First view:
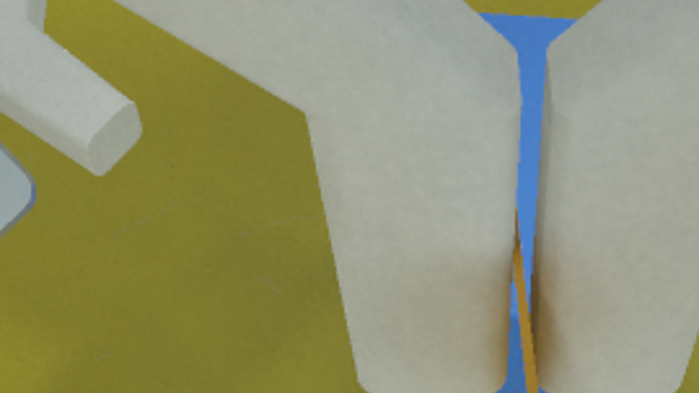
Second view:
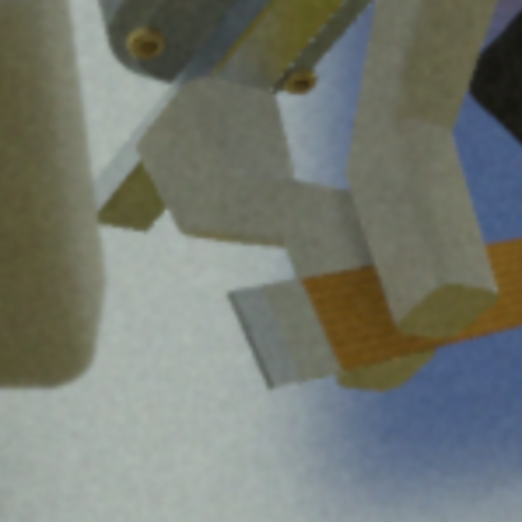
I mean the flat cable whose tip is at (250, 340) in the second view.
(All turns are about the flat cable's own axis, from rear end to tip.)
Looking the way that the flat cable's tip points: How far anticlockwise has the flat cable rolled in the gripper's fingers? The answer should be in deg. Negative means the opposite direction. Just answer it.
7
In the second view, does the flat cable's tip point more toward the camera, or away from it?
toward
